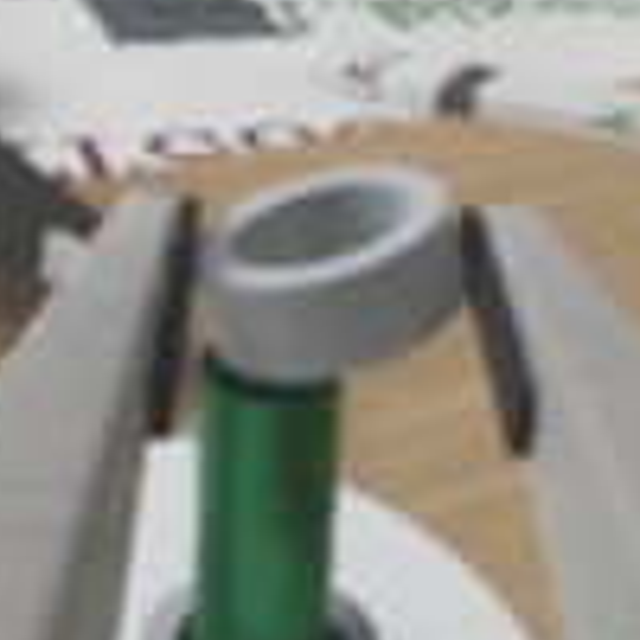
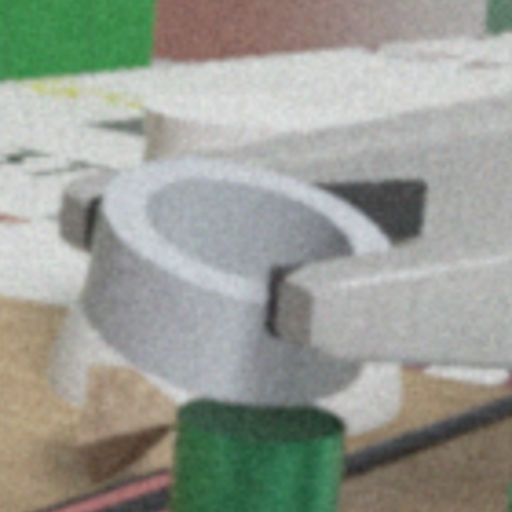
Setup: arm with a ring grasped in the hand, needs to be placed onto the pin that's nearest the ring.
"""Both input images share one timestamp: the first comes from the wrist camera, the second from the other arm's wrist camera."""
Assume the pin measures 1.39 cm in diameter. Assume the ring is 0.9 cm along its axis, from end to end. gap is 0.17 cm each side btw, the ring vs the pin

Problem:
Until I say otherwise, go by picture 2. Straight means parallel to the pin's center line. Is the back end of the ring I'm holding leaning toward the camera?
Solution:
Yes.
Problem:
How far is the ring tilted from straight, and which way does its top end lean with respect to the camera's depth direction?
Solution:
14.1 degrees, top end toward the camera
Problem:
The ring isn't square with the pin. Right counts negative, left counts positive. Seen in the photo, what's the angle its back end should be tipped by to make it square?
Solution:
9.7°
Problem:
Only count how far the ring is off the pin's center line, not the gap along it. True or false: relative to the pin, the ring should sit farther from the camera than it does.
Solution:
False
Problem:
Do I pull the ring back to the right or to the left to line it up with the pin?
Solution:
right
